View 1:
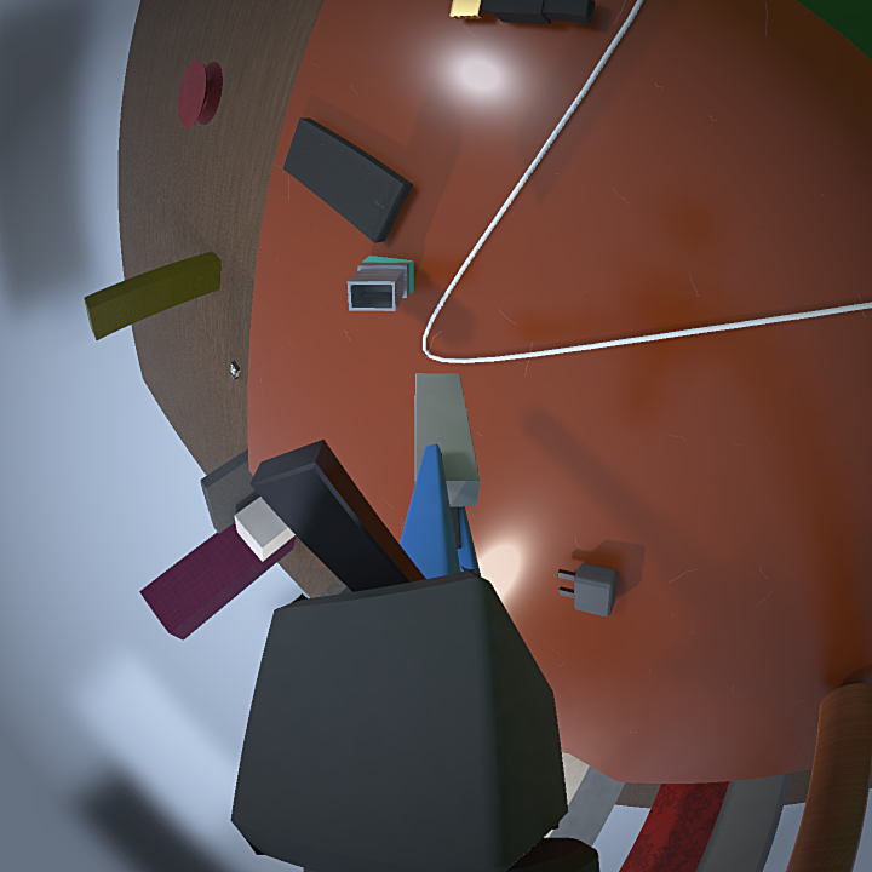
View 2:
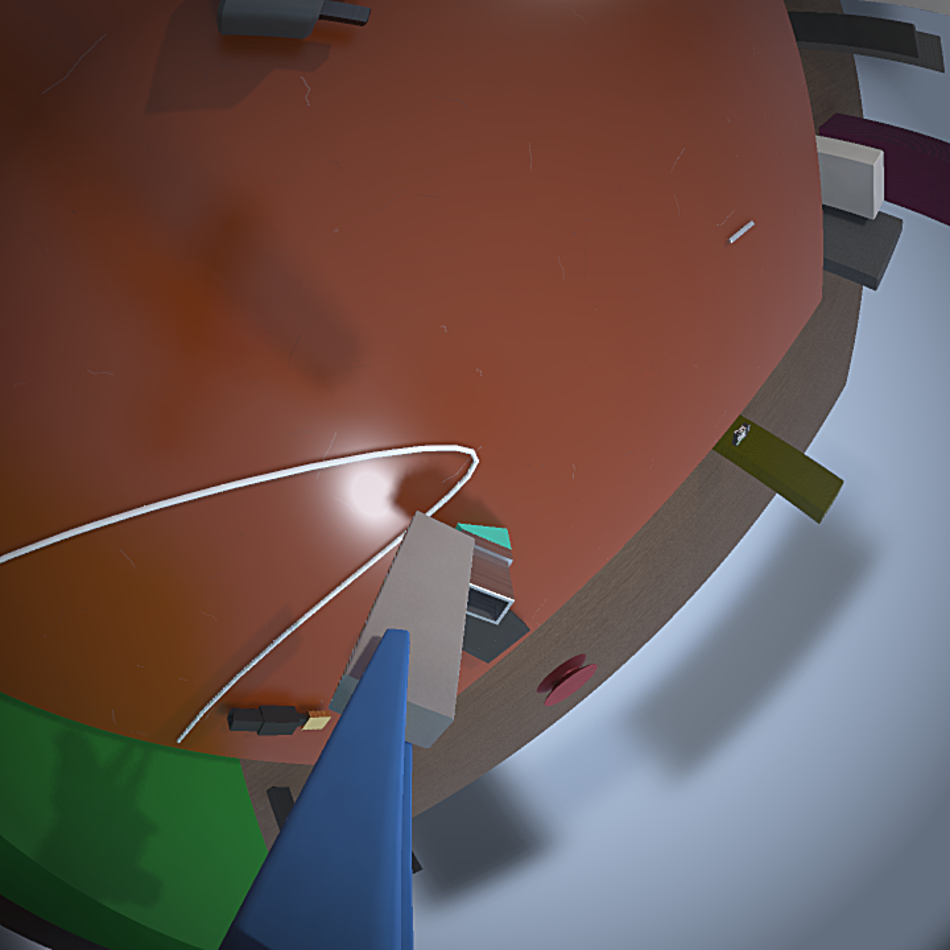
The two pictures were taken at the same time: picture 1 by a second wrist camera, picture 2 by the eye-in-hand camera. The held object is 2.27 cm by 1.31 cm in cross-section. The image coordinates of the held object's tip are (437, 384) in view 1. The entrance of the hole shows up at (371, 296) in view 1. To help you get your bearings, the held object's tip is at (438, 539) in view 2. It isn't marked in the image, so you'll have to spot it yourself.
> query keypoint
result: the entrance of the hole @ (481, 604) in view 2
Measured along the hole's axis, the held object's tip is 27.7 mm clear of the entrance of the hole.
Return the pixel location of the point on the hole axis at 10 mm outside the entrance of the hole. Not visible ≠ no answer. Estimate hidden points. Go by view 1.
(367, 301)
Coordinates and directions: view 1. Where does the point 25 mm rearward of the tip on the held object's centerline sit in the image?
(439, 411)
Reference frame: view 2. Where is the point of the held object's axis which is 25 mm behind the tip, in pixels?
(427, 577)
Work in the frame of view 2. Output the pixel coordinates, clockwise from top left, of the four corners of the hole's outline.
(465, 585), (509, 602), (496, 621), (453, 606)
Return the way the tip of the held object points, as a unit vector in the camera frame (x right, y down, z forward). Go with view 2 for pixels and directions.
[0.05, -0.31, 0.95]
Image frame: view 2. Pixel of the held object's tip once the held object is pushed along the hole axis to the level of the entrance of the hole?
(441, 506)
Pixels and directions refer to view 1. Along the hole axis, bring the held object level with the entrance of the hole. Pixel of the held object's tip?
(439, 361)
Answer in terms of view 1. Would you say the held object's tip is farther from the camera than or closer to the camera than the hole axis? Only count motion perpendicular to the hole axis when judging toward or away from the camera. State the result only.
Farther
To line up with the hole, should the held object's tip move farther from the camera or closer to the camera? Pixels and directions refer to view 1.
Closer
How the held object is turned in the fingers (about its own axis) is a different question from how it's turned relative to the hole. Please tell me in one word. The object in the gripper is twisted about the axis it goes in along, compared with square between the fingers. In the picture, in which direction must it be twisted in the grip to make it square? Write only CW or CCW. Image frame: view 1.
CCW
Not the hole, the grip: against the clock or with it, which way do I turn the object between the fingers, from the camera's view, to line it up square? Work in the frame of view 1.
against
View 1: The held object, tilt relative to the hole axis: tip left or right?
Left
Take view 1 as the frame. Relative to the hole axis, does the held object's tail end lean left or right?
Right
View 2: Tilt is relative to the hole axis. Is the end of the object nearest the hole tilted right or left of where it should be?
right
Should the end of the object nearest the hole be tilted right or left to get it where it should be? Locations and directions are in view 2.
left
